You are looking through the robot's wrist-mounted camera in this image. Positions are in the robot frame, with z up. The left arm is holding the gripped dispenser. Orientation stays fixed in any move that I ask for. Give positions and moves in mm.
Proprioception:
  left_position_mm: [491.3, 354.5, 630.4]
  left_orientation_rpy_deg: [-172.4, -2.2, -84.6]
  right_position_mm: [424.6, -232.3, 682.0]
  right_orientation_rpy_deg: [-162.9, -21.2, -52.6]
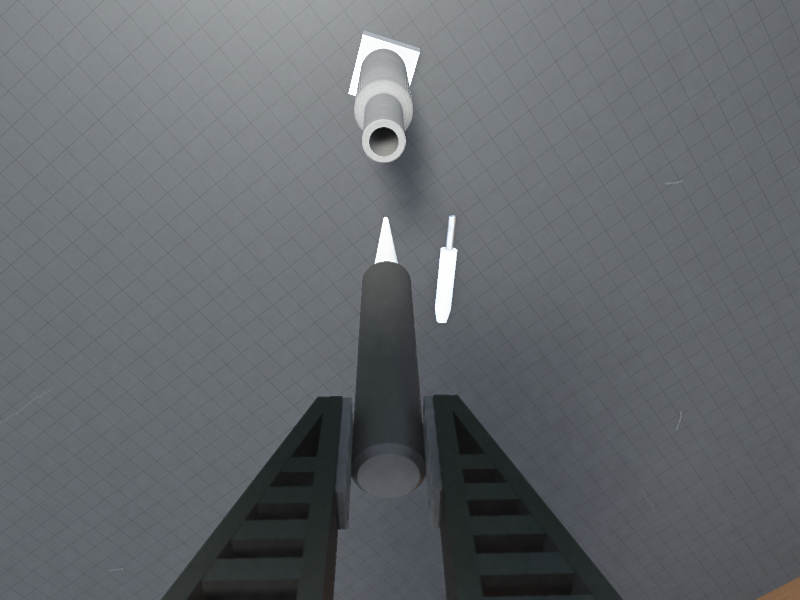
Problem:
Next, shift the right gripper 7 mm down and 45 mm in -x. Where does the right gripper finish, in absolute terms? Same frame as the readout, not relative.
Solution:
[379.6, -232.3, 675.0]
